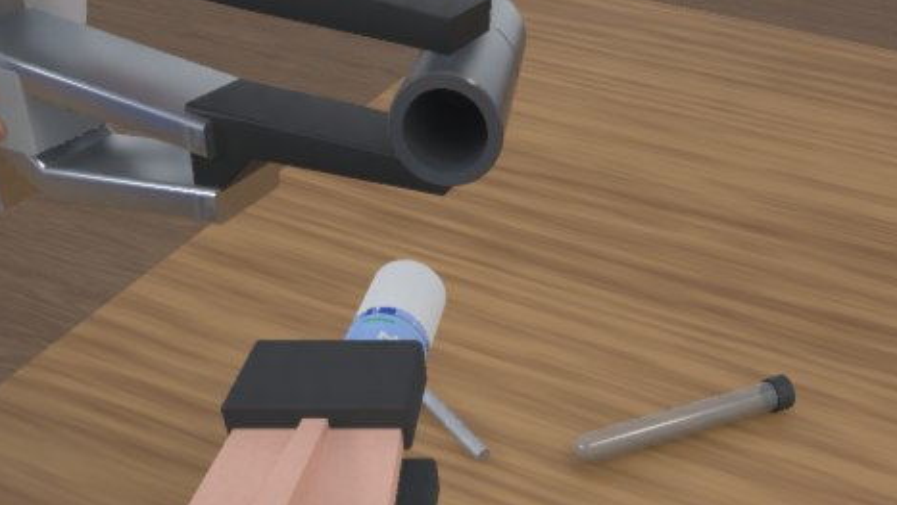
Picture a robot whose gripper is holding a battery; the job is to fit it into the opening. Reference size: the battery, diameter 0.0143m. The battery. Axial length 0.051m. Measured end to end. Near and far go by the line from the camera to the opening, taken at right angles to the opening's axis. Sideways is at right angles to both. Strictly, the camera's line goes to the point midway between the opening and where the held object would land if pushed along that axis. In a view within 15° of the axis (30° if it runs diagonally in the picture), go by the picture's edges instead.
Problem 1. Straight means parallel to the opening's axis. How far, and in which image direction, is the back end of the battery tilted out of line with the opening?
2° to the left
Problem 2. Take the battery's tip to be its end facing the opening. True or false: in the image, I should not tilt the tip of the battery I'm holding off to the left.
False
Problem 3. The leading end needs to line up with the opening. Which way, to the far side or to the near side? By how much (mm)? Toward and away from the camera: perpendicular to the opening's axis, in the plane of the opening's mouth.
near side, 32.1 mm
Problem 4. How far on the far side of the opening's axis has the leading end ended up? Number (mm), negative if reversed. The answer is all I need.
32.1
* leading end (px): (409, 292)
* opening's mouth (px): (445, 131)
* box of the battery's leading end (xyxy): [373, 258, 446, 324]
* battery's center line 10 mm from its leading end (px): (398, 318)
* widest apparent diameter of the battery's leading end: 76 px
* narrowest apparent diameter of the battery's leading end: 63 px
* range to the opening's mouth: 16.3 cm
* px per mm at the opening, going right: 6.0
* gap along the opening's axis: 1.2 mm
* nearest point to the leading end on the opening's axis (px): (444, 134)
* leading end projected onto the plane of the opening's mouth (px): (410, 289)
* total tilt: 2 deg
